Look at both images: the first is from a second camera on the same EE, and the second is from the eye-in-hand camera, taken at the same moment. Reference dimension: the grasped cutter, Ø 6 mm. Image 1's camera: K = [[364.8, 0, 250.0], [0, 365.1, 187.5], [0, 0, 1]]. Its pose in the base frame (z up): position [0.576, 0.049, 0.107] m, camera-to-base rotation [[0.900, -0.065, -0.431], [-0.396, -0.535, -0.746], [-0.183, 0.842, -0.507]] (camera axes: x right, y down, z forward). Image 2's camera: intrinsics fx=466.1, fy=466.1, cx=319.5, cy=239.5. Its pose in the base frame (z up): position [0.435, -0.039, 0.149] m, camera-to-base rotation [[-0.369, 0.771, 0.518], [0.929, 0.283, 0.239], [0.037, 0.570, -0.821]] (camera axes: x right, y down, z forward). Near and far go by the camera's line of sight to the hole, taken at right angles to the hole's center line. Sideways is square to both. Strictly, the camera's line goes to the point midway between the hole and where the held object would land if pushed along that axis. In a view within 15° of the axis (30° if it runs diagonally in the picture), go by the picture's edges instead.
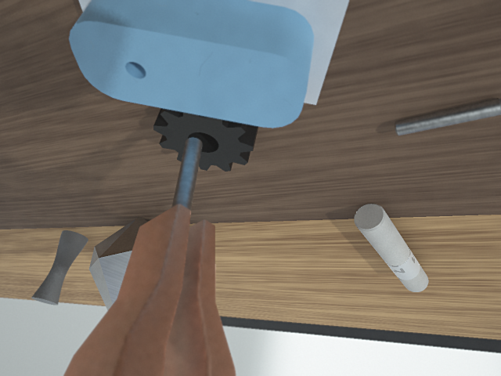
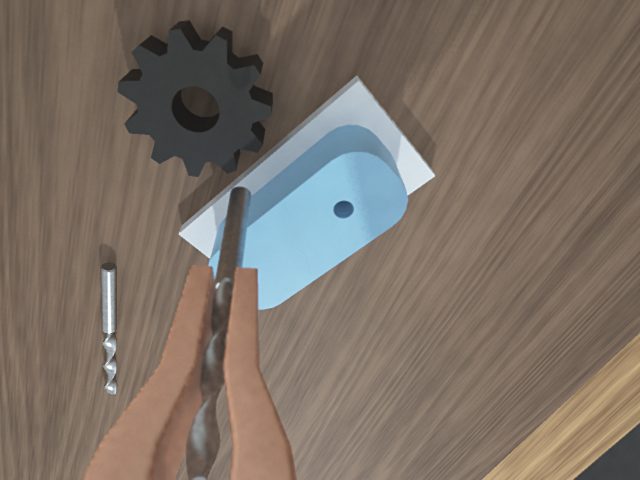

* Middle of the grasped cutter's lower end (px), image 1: (194, 142)
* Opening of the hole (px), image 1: (135, 70)
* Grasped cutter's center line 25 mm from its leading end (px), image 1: (183, 198)
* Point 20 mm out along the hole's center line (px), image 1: (111, 119)
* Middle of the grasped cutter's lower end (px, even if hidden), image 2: (240, 193)
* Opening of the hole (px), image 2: (343, 209)
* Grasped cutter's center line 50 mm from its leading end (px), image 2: (218, 343)
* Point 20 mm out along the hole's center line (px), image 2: (349, 247)
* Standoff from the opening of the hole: 3.6 mm
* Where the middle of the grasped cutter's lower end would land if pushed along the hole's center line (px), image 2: (242, 187)
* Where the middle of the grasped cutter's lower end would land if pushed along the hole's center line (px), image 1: (196, 134)
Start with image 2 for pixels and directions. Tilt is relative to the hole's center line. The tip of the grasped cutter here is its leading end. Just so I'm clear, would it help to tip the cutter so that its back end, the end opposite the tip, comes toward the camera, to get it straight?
Yes
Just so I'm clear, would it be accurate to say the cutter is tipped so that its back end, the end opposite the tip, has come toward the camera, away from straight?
No
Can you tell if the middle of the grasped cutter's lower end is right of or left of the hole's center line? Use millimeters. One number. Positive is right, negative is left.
-30.6
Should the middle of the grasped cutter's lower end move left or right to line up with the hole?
Right
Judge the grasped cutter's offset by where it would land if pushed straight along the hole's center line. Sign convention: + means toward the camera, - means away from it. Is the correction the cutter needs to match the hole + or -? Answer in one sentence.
The correction is -.
